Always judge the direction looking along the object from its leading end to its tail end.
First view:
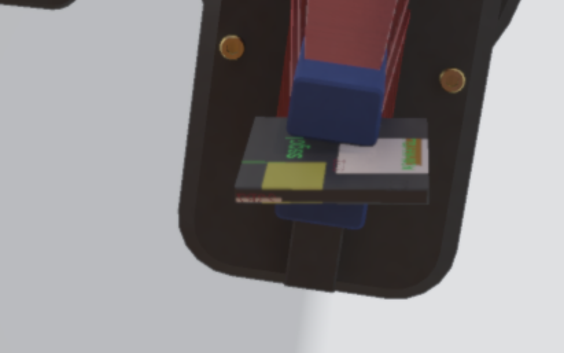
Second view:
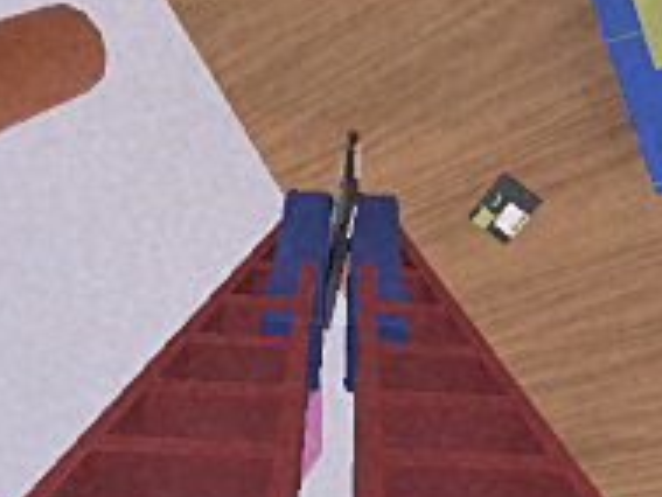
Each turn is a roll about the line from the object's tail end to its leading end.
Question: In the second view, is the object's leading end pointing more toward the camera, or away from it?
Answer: Away
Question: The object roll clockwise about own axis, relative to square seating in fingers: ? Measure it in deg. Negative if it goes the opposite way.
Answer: -8
